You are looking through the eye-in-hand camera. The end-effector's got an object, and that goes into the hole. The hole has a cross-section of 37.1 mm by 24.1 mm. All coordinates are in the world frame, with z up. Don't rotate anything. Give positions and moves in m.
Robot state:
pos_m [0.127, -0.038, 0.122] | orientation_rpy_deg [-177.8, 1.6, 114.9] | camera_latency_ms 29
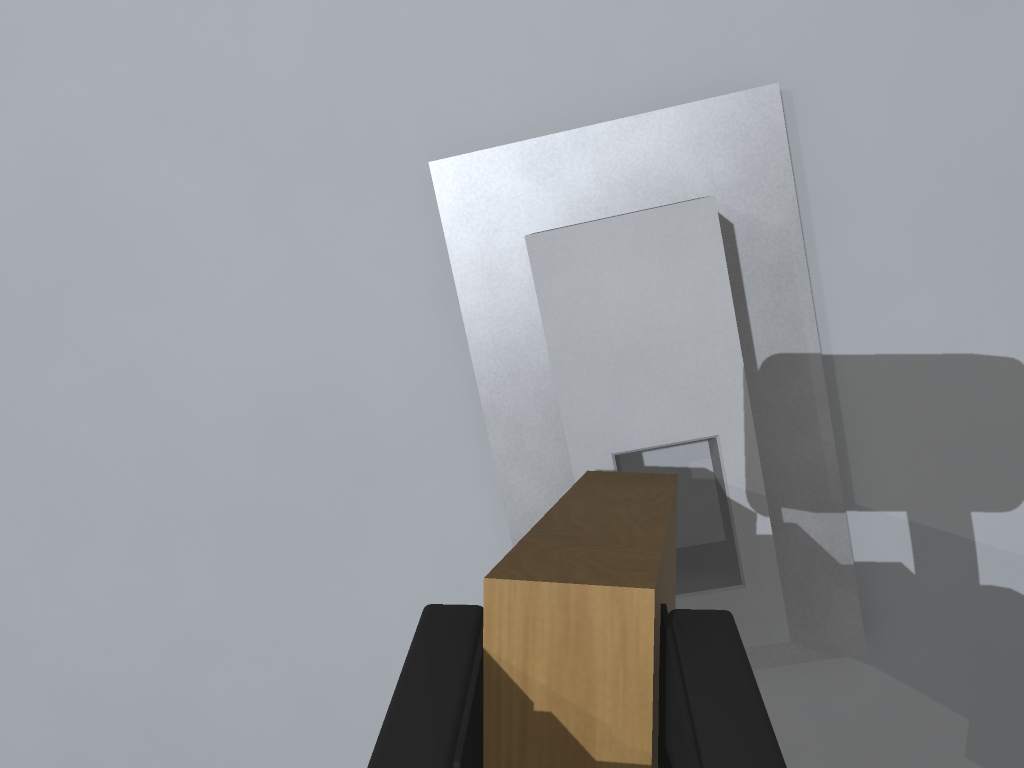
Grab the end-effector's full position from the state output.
[0.127, -0.038, 0.122]
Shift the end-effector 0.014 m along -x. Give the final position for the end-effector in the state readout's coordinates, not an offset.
[0.113, -0.038, 0.122]
